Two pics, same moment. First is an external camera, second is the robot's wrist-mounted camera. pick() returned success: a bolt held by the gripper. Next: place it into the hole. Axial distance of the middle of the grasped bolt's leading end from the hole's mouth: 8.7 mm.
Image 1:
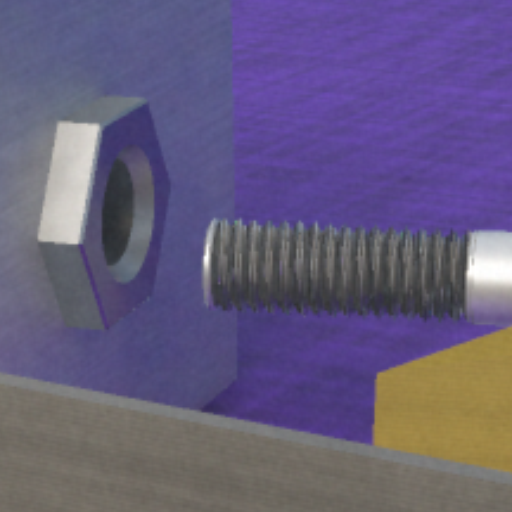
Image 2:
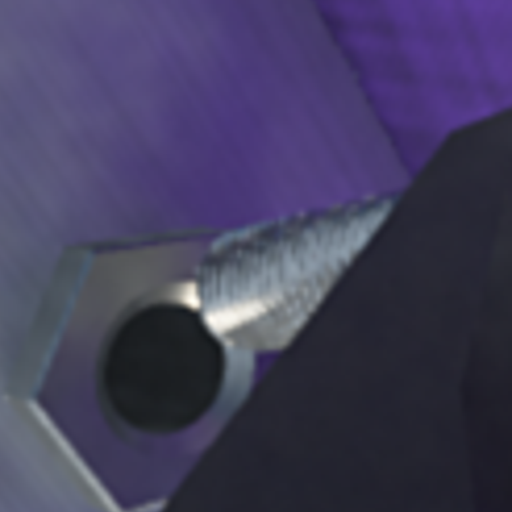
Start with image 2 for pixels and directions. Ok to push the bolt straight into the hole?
No. Tilt the bolt's rear end 7° toward the bottom of the picture and 7° away from the viewer, pivoting on its leading end. Move the bolt 8.9 mm toward the bottom of the picture and 0.7 mm toward the viewer. Then slide it straight in.
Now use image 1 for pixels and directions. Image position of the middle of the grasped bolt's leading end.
[210, 264]
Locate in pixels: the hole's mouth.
[128, 213]
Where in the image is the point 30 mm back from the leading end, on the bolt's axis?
[449, 276]
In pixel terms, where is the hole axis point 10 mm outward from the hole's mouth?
[204, 220]
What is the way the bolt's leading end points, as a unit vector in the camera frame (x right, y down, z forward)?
[-0.99, -0.05, 0.12]
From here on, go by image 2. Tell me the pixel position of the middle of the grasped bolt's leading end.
[251, 289]
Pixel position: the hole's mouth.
[177, 370]
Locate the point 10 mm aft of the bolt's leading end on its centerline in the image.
[303, 281]
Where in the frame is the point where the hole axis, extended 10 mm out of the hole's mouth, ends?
[232, 382]
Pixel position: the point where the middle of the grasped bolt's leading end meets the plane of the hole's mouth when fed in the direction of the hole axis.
[202, 282]
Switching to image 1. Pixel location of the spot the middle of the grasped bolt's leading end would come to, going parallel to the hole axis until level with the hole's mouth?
[145, 258]
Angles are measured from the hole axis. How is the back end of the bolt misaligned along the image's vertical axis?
Tilted up
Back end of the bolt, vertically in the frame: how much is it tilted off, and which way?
2°, up
